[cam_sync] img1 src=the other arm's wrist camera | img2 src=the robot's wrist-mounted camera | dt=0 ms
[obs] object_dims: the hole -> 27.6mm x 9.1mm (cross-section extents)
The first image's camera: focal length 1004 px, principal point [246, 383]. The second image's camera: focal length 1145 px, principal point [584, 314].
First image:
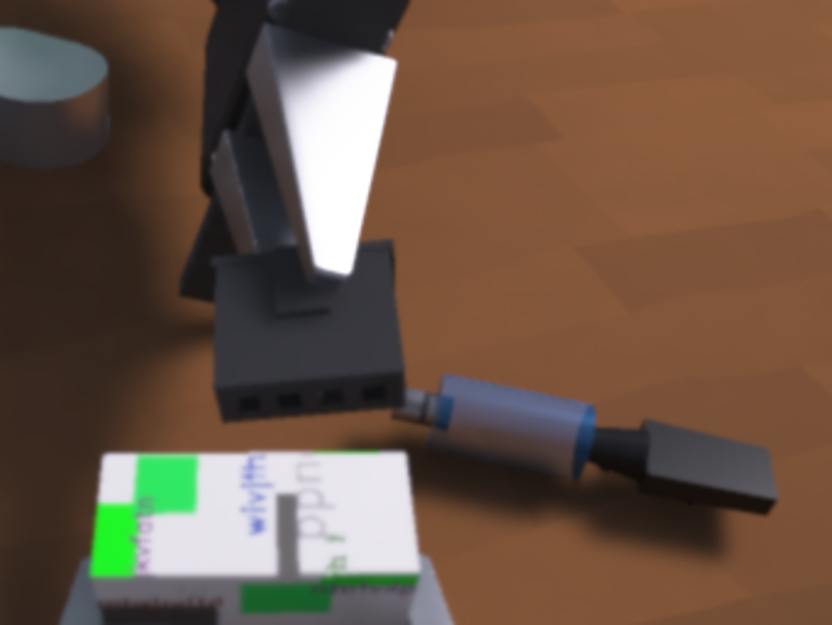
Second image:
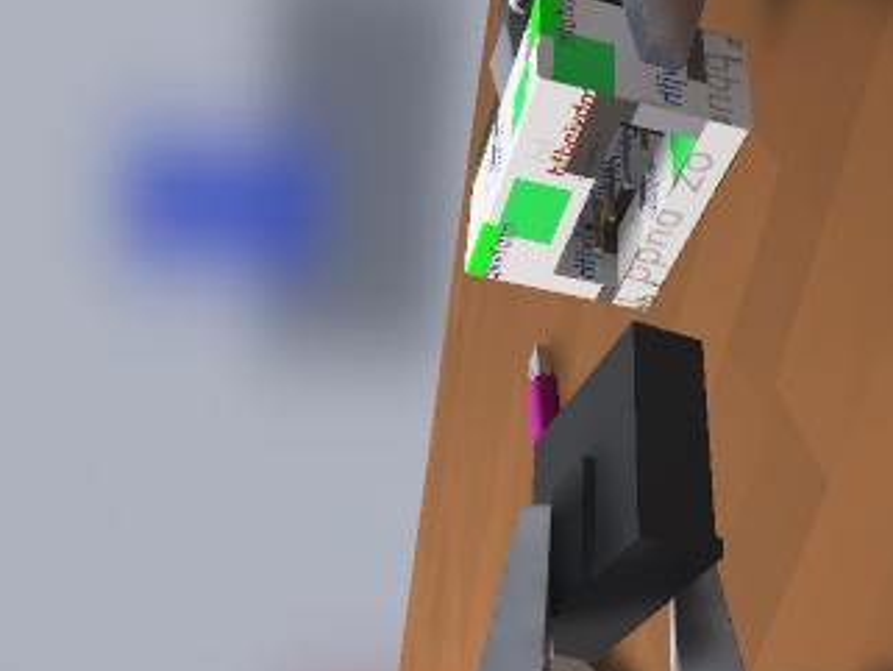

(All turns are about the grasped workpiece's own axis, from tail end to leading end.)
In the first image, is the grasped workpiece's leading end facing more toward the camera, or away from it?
toward
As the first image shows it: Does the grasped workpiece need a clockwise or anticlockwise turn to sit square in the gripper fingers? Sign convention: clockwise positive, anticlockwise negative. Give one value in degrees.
25.9
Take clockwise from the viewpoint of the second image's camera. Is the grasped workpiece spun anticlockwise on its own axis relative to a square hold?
no
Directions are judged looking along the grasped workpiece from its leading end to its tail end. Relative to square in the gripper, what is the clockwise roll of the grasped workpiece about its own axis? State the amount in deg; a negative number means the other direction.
-25.9
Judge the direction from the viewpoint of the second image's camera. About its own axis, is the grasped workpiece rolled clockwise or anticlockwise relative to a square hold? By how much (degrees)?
clockwise, 25.9°
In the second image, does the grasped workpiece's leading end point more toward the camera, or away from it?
away
